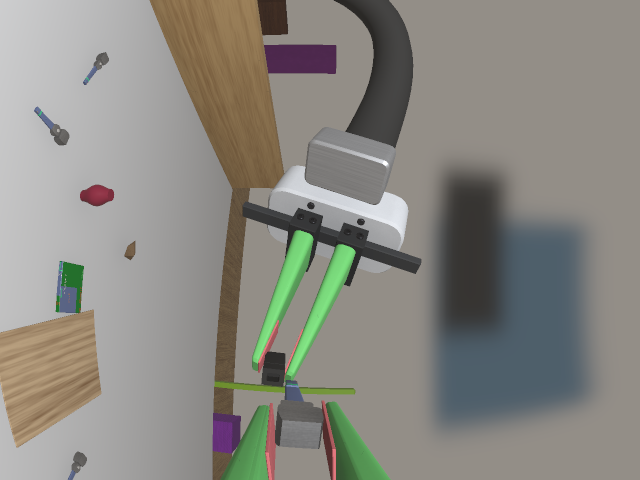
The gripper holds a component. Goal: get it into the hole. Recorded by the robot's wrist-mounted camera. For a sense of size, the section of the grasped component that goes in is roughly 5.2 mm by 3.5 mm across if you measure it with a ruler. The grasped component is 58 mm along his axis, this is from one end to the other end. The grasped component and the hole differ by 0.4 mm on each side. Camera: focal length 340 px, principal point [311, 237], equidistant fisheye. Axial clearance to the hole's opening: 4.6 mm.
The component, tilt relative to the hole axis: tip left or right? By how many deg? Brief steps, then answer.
Tip at [291, 383]
50 mm back along its center line: [298, 425]
If it were straight, that would be at [293, 447]
The difference has a component of 4.6 px right
At about 3.27 px/mm, that's 4.6 / 3.27 = 1.4 mm
Its tail end leans asin(1.4 / 50) = 2° that way, so its tip points left
Answer: Left, 2°
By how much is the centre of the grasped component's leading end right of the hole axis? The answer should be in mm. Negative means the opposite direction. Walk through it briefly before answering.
Tip at [291, 383], hole at [273, 377]
Gap along the axis ≈ 4.6 mm
Pushed straight in, it lands at [291, 379]
Its miss has a component of 18.1 px right
Scale that way ≈ 2.19 px/mm
Offset = 18.1 / 2.19 = 8.3 mm
Answer: 8.3
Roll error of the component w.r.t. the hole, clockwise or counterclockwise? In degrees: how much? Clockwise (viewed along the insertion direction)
0°
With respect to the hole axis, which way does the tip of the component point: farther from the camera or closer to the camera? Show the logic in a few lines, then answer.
Tip at [291, 383]
50 mm back along its center line: [298, 425]
If it were straight, that would be at [293, 447]
The difference has a component of 21.4 px closer to the camera
At about 2.57 px/mm, that's 21.4 / 2.57 = 8.3 mm
Its tail end leans asin(8.3 / 50) = 10° that way, so its tip points farther from the camera
Answer: Farther
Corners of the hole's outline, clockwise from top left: [267, 372], [279, 374], [279, 382], [266, 380]
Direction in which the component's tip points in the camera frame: [-0.10, 0.16, 0.98]
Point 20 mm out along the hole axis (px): [271, 396]
